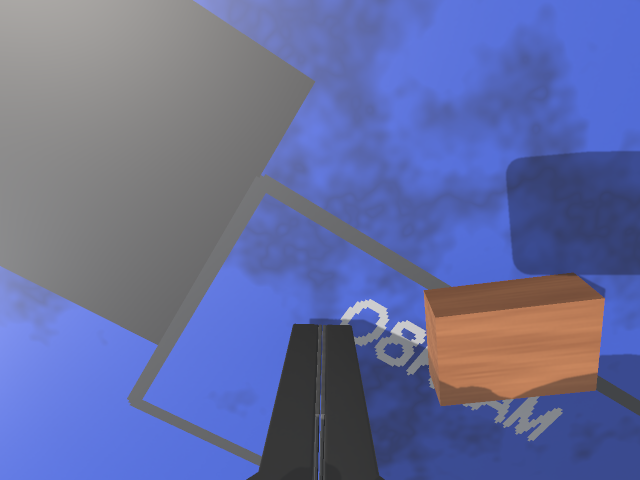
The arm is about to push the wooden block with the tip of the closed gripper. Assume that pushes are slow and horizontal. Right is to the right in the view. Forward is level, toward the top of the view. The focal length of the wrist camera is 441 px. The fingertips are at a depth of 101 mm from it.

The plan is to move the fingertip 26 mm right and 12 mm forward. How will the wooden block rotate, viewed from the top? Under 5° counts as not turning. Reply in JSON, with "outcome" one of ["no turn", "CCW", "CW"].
{"outcome": "CW"}

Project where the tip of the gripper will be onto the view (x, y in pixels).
(442, 319)

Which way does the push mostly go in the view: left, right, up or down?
right

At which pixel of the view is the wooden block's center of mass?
(507, 339)

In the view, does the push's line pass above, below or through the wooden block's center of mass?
Above it

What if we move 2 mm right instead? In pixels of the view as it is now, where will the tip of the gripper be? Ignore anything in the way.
(329, 362)

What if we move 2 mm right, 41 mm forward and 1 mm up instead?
(332, 191)

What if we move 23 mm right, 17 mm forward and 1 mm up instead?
(428, 300)
